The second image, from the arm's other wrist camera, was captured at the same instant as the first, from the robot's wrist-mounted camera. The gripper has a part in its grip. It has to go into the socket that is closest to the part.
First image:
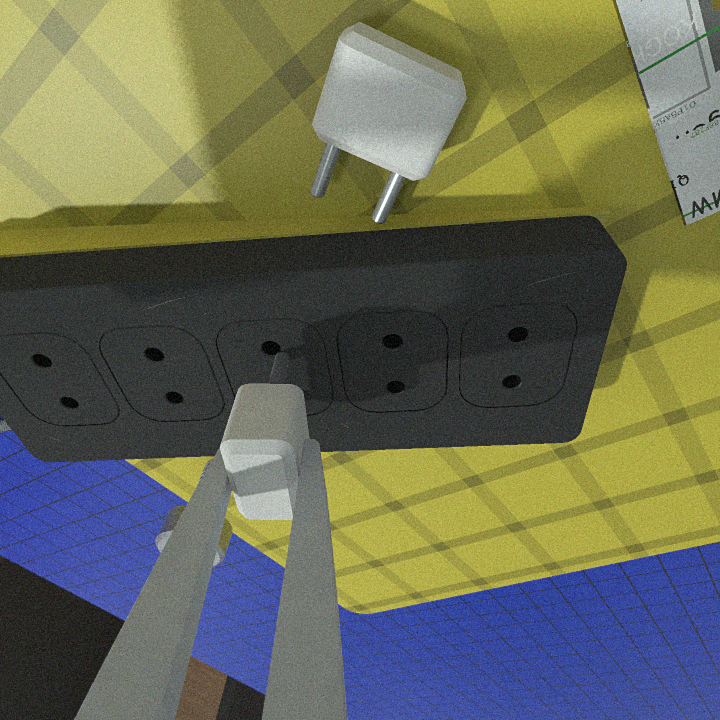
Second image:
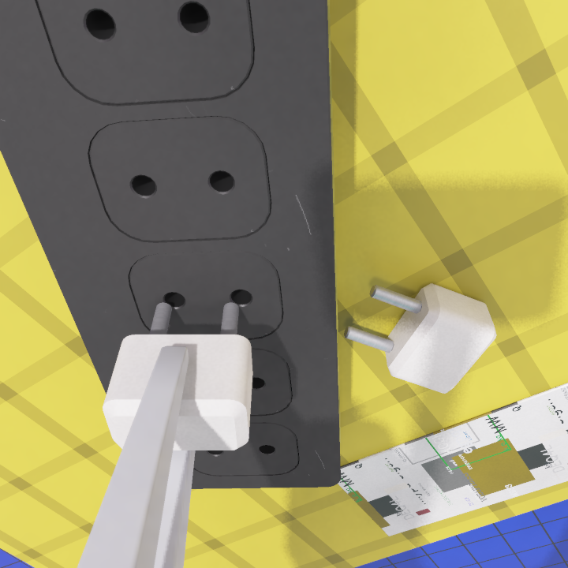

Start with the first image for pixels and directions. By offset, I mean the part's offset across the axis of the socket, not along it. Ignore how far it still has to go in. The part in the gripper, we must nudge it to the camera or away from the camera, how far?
To the camera, 2.1 mm.
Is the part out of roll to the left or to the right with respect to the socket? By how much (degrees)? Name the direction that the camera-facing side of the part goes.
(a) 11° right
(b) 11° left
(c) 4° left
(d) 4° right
d
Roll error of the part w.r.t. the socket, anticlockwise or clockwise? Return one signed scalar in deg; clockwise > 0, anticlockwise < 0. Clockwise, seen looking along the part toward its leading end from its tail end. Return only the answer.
+4
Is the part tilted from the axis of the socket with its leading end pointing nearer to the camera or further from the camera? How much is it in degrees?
1° further
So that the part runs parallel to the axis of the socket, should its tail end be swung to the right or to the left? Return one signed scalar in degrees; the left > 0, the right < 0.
-1
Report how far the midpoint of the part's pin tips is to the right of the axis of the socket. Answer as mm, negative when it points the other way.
+3.3
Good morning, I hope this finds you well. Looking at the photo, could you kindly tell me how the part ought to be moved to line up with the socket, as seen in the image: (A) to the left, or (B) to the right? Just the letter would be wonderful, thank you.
A
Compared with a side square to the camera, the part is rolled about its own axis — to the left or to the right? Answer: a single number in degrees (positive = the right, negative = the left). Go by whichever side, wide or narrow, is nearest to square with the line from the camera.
-16
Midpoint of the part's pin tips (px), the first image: (286, 379)
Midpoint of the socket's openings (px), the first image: (277, 371)
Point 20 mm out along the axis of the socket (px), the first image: (266, 418)
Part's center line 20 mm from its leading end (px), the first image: (276, 425)
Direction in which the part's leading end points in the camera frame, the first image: [0.03, -0.64, 0.77]
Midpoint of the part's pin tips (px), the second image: (197, 307)
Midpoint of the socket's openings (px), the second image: (207, 299)
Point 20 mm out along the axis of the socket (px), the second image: (197, 352)
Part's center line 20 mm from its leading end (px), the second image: (188, 360)
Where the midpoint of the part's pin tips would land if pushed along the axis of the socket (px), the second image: (198, 306)
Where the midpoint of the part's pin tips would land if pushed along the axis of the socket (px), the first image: (286, 378)
